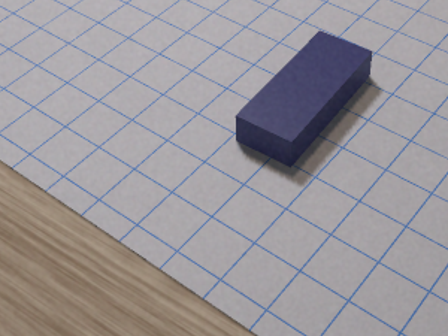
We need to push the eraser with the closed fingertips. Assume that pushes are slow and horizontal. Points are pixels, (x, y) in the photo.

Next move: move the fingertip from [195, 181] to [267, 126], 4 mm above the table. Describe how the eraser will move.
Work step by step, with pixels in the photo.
In the photo, it goes mostly right.
The center of mass is at [306, 94].
The push's line passes through the center of mass.
Pushing right, through the center of mass, slides it with almost no turn.
Answer: It slides along with almost no turn.
